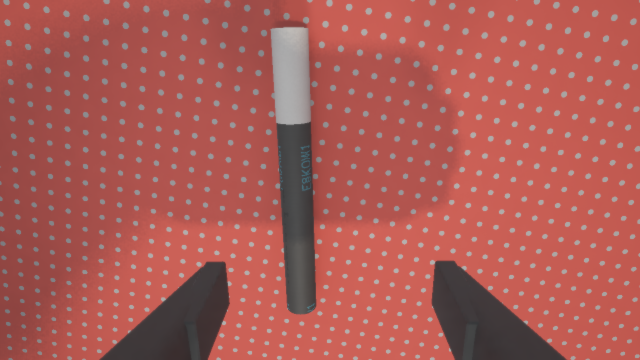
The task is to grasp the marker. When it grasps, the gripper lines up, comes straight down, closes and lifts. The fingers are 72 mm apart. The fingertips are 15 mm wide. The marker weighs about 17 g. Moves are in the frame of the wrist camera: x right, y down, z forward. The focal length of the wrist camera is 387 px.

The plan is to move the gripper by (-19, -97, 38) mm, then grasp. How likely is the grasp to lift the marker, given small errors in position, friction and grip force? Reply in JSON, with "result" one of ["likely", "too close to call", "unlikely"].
{"result": "likely"}
